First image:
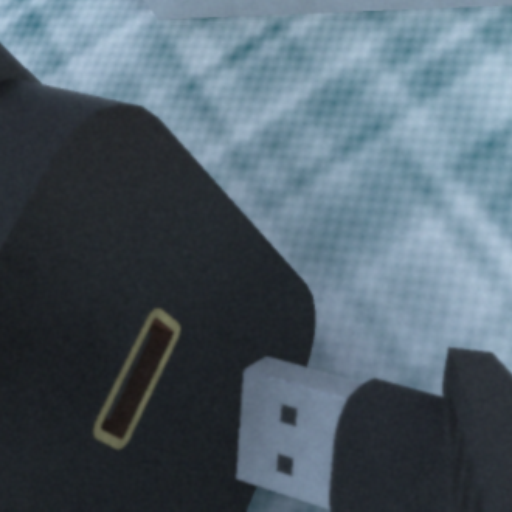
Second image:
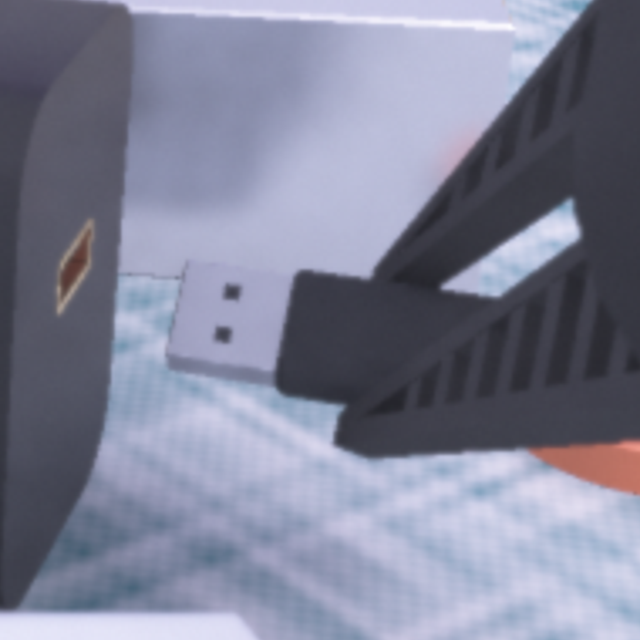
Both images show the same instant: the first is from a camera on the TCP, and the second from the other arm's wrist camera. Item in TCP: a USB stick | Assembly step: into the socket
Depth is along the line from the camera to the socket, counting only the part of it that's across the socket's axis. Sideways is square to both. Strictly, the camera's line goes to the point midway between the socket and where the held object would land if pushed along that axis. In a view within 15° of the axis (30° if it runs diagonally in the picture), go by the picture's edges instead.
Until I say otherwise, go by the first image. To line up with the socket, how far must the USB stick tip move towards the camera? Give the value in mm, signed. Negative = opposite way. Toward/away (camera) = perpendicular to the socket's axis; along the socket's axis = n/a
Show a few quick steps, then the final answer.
The first image: tip at [250, 416], socket at [138, 378]
The second image: tip at [176, 314], socket at [74, 265]
Let g be the gap along the axis, d the offset away from the first image's camera, and s the offset downward in the first image
s ≈ -0.1 mm
In the first image it looks 12.0 mm out along the axis: 0.83 g + 0.56 d = 12.0
In the second image it looks 3.5 mm across the axis (down is positive): 0.83 d + 0.55 s = 3.5
Solving: g = 11.6 mm, d = 4.3 mm
=> 4.3
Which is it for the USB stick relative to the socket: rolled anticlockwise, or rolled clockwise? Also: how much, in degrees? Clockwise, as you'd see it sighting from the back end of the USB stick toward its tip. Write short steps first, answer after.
Across its tip, its midline runs from [246, 470] to [254, 361]
Matched to the socket, that would run from [227, 474] to [272, 362]
So it's rolled about 38° anticlockwise
=> anticlockwise, 38 deg
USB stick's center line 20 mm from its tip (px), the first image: [428, 471]
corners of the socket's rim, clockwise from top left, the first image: [154, 315], [175, 331], [122, 440], [98, 428]
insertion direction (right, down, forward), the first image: [-0.90, -0.19, 0.40]
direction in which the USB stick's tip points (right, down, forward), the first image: [-0.91, -0.16, 0.39]
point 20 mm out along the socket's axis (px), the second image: [254, 295]
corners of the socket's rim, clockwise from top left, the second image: [90, 225], [88, 263], [58, 307], [60, 268]
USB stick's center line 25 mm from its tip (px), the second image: [410, 350]
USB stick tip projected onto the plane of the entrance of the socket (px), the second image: [74, 296]
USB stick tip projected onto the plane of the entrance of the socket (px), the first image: [159, 384]
